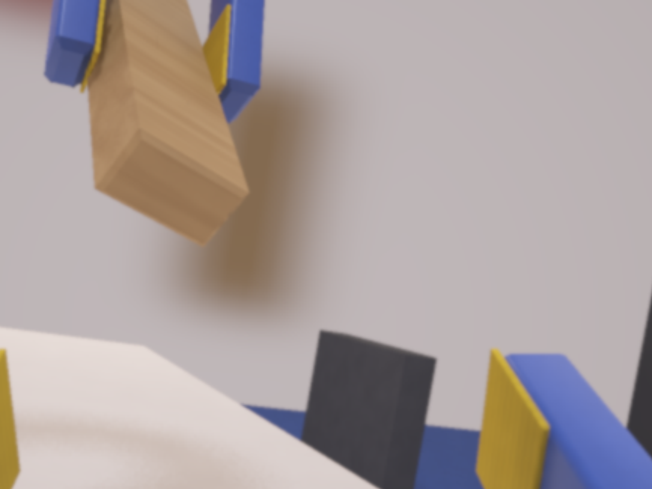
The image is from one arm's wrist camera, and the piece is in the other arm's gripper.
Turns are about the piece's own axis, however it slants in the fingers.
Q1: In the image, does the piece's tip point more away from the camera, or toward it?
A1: toward
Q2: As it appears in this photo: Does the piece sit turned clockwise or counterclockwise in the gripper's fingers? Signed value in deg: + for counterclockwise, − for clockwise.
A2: -20
